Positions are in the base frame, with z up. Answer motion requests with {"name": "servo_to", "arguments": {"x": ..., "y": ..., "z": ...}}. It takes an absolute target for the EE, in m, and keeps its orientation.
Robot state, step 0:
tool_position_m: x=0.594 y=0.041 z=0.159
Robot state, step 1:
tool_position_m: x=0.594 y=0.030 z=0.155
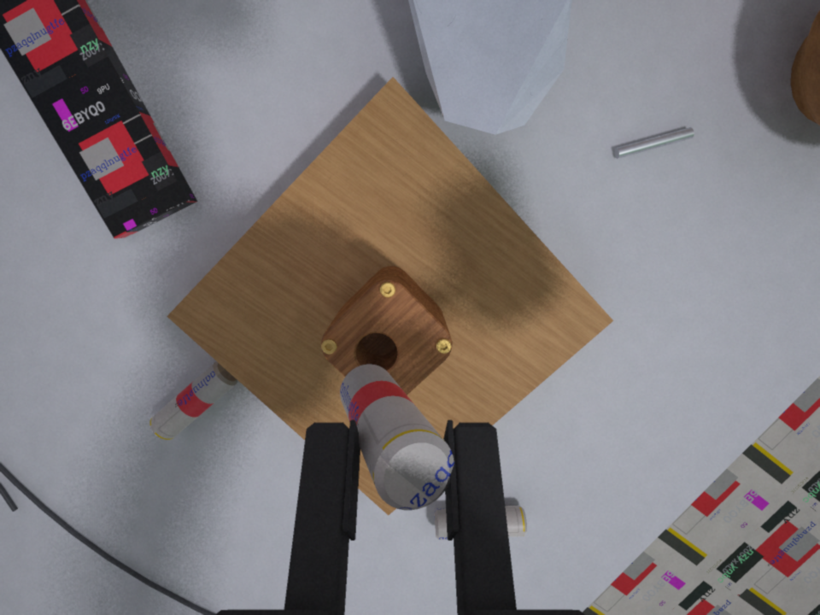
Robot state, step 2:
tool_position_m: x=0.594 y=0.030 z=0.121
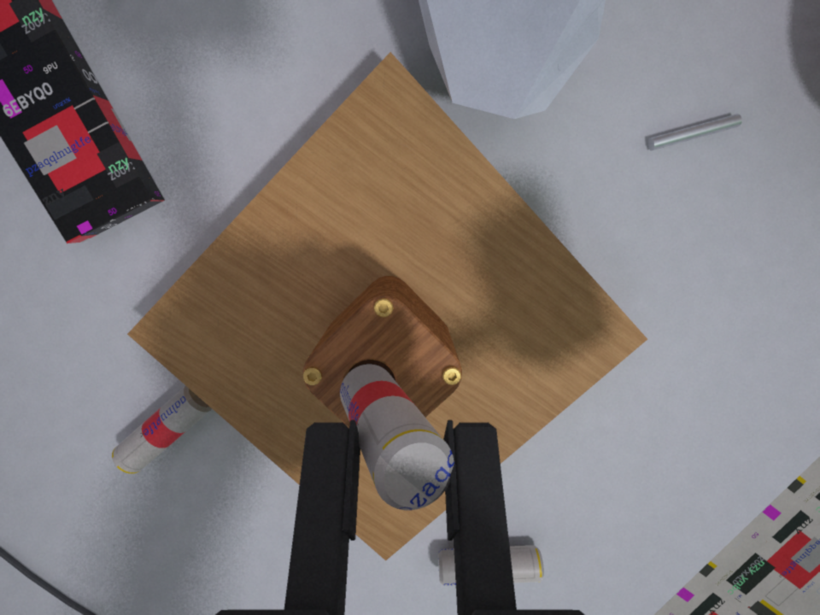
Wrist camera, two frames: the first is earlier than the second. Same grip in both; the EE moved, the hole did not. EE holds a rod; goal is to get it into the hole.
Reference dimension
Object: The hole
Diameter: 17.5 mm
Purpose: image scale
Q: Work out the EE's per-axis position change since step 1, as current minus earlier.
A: x=0.000 y=0.000 z=-0.034

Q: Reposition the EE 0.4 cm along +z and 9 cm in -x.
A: {"name": "servo_to", "arguments": {"x": 0.504, "y": 0.030, "z": 0.125}}
